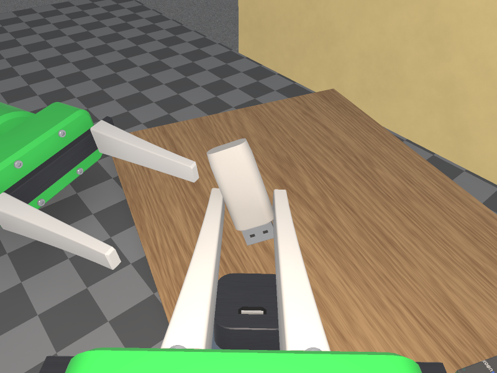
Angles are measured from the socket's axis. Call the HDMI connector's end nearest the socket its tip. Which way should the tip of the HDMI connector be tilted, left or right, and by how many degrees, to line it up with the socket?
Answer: Left, 20.7 degrees

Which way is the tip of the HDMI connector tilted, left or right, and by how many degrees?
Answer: Right, 20.7 degrees

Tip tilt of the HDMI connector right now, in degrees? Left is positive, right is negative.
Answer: -20.7°

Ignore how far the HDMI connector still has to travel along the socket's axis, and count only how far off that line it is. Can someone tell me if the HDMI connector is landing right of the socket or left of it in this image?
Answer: It's landing right of it.

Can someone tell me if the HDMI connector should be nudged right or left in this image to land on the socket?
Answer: It should be nudged left.

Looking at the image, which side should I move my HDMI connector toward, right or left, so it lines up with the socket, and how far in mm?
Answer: Left, 3 mm

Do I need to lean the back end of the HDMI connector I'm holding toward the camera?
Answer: Yes.

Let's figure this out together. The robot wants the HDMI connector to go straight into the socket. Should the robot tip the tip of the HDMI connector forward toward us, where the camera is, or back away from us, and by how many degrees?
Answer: Back away from us, 7.6 degrees.

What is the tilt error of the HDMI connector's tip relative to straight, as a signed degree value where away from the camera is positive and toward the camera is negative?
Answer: -7.6°
